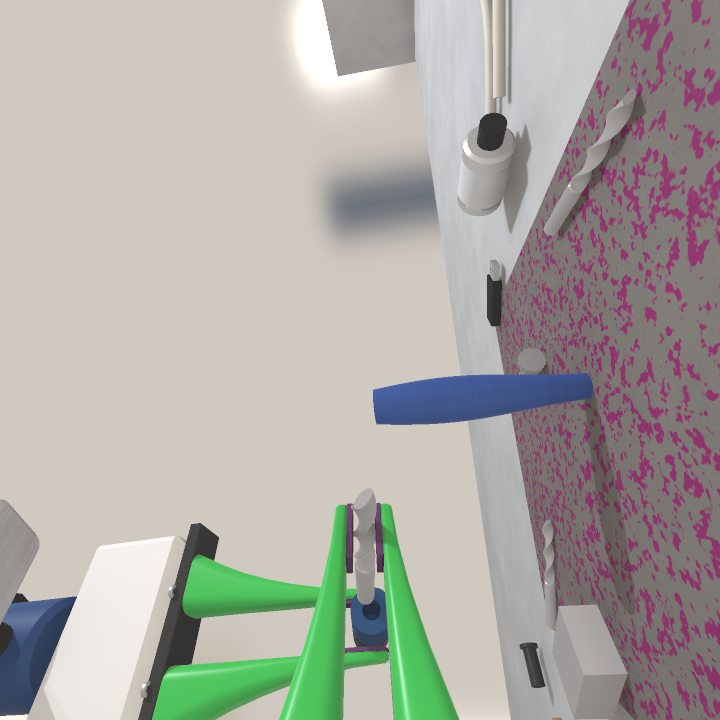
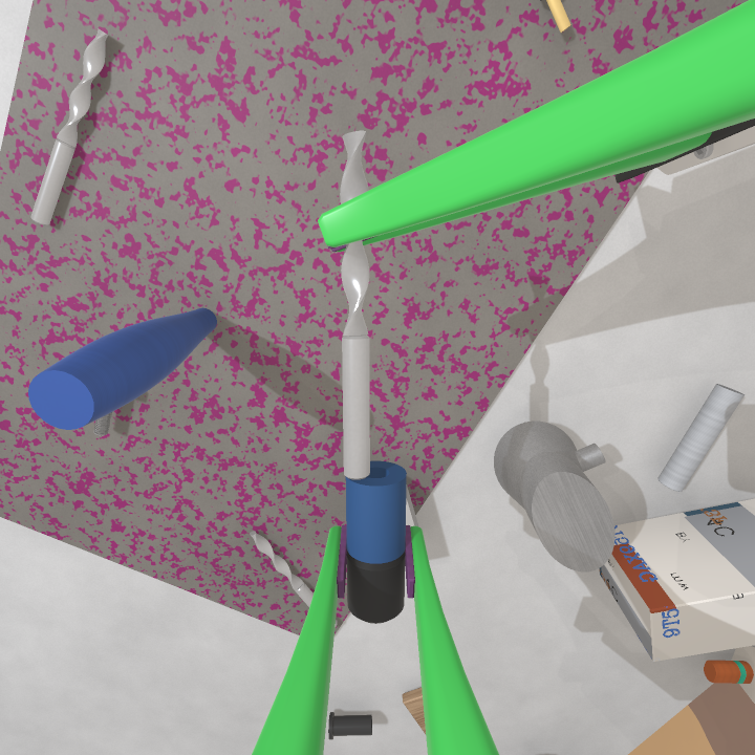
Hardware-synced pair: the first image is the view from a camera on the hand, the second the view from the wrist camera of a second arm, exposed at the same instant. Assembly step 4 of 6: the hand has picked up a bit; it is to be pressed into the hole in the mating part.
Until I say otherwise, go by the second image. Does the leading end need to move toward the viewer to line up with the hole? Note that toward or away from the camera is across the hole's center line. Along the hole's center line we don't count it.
no
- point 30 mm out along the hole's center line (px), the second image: (376, 350)
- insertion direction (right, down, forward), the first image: [0.02, 0.70, 0.71]
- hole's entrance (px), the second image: (376, 472)
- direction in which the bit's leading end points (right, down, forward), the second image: [0.00, 0.98, 0.20]

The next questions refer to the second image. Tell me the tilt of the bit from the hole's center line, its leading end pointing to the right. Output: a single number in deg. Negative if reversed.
0
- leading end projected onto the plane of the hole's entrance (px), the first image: (365, 595)
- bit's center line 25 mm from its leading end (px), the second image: (356, 372)
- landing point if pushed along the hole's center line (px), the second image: (356, 476)

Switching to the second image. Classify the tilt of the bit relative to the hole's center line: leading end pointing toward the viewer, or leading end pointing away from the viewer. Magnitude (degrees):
0 deg
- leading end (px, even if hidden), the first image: (365, 595)
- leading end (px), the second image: (356, 475)
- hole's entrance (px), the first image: (371, 609)

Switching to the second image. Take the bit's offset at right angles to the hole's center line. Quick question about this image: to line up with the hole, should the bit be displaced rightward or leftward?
It should be displaced rightward.

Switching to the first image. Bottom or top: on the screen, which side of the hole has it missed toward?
top
